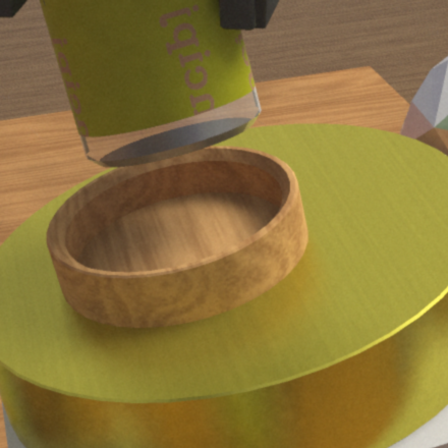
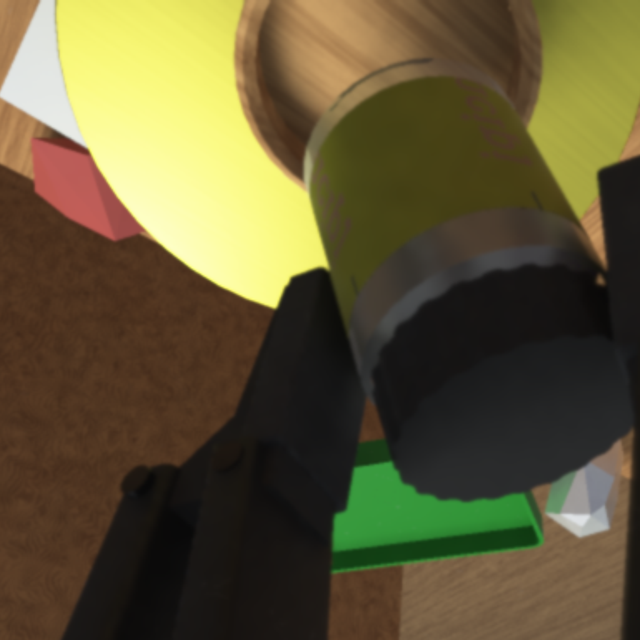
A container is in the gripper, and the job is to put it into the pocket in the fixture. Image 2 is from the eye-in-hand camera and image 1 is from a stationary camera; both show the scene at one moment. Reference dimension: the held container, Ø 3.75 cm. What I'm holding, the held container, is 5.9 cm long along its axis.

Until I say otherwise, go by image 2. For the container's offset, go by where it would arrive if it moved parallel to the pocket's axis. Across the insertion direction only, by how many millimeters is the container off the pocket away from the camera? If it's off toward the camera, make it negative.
+8.8 mm
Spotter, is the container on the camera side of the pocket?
No
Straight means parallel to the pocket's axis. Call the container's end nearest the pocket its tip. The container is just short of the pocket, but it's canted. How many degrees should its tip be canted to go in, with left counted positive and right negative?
-11°
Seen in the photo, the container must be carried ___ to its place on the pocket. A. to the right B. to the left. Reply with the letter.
B
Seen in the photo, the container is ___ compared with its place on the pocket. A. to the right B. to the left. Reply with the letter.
A
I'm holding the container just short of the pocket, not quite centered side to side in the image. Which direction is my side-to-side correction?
Leftward.
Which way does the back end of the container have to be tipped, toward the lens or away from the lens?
Toward the lens
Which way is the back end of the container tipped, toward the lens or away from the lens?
Away from the lens
